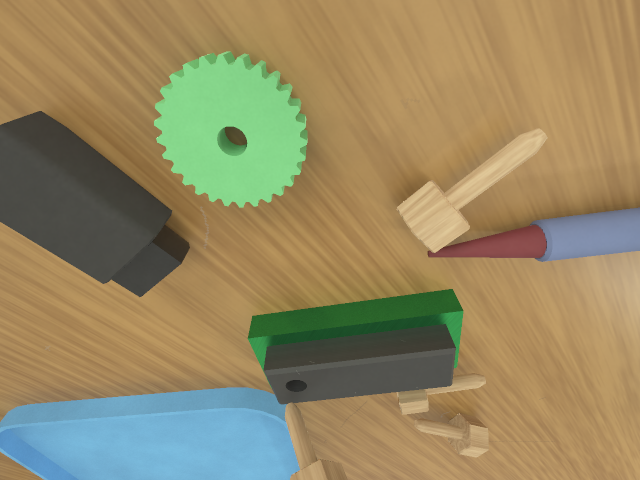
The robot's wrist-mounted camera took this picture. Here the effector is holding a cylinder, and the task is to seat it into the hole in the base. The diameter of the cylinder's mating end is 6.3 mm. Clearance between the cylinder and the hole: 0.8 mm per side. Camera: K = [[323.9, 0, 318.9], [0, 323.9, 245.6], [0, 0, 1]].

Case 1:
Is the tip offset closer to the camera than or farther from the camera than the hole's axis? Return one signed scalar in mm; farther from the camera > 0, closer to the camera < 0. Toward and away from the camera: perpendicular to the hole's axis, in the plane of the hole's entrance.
10.7

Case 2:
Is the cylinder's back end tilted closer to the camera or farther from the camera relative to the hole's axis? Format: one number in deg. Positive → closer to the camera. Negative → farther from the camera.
9

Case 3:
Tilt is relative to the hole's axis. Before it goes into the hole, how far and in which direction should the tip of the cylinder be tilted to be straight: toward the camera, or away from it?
9° toward the camera

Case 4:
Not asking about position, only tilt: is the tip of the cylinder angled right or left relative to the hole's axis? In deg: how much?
19° left

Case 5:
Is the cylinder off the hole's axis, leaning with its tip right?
no
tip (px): [290, 405]
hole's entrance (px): [296, 386]
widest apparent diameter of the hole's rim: 21 px
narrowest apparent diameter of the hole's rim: 12 px
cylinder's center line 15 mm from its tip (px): [301, 442]
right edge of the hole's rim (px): [306, 386]
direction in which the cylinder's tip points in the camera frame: [-0.34, -0.43, 0.83]
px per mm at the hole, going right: 2.7
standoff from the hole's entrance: 1.9 mm
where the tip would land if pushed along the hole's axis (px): [290, 401]
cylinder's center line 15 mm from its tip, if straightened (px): [287, 448]
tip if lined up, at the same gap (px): [296, 390]
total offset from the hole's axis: 10.8 mm
